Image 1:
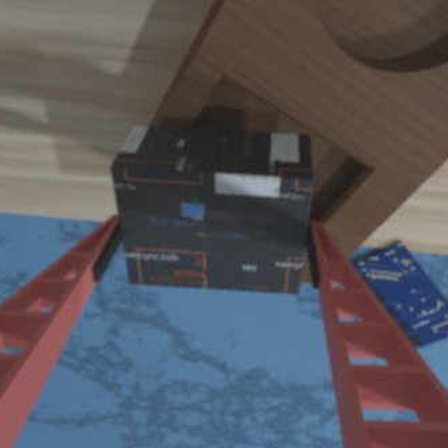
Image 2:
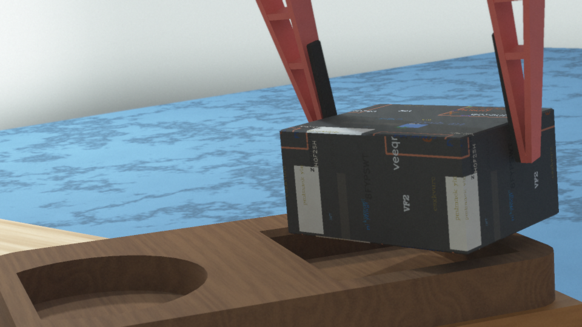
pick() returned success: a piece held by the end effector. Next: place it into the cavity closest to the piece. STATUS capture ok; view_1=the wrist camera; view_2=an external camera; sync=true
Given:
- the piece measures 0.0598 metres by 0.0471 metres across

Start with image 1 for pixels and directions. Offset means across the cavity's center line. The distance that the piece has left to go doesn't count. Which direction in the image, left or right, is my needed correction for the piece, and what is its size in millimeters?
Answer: Right, 13.4 mm
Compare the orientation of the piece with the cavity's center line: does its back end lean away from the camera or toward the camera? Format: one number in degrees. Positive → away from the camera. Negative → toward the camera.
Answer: -1.1
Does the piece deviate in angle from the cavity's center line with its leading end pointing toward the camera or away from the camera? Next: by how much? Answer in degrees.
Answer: away, 1.1 deg
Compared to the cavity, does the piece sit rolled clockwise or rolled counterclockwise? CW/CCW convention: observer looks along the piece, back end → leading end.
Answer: counterclockwise
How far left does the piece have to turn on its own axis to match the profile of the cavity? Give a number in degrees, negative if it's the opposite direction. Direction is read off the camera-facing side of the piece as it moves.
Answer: -29.7
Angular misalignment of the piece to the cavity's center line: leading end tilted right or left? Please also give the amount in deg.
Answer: left, 0.5 deg
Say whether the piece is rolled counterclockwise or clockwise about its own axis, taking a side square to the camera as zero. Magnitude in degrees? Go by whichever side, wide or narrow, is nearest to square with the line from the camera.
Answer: counterclockwise, 9.8 deg
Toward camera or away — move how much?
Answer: 3.4 mm toward the camera.
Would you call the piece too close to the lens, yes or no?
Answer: No
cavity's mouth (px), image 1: (260, 177)
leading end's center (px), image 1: (222, 187)
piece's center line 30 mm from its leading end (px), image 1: (212, 237)
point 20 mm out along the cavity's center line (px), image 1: (257, 207)
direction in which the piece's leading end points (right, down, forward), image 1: [0.05, -0.61, 0.79]
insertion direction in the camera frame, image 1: [0.06, -0.62, 0.78]
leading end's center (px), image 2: (422, 223)
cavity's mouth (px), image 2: (381, 240)
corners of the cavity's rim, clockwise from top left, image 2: (267, 231), (412, 210), (509, 251), (342, 278)
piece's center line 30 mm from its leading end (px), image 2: (415, 119)
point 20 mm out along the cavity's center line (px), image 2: (377, 173)
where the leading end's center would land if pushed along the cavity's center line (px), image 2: (423, 244)
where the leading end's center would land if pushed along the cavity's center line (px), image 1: (224, 178)
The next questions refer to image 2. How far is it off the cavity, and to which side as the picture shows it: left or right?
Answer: 12.1 mm to the right
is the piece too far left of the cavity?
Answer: no
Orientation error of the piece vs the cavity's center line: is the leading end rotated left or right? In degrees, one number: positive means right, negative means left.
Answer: 1.1
